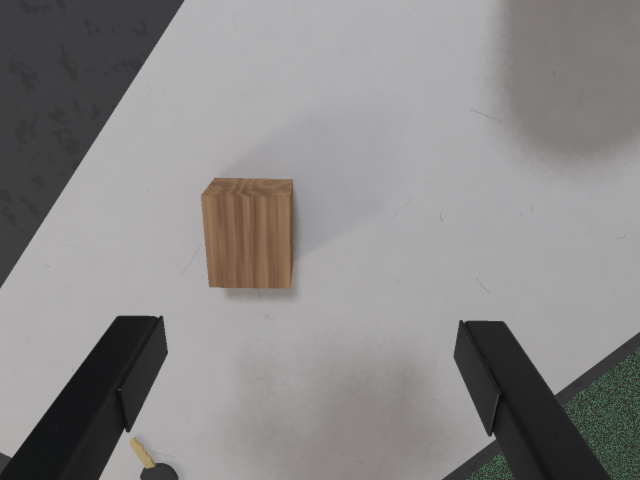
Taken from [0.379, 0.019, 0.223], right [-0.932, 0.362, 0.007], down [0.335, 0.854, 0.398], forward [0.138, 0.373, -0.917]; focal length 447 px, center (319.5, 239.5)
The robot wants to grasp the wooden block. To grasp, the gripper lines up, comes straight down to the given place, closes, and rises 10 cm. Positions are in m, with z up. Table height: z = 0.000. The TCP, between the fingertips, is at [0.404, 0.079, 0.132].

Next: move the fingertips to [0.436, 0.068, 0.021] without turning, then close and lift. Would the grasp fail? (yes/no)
no

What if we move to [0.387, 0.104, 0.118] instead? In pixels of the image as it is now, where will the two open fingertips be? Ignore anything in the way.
[276, 356] and [522, 359]

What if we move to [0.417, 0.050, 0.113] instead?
[90, 221] and [359, 226]

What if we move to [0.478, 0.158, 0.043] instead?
[167, 396] and [305, 397]

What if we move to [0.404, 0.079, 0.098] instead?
[199, 270] and [425, 274]

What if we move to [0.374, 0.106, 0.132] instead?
[320, 380] and [594, 383]

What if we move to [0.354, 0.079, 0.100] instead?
[349, 217] and [588, 222]
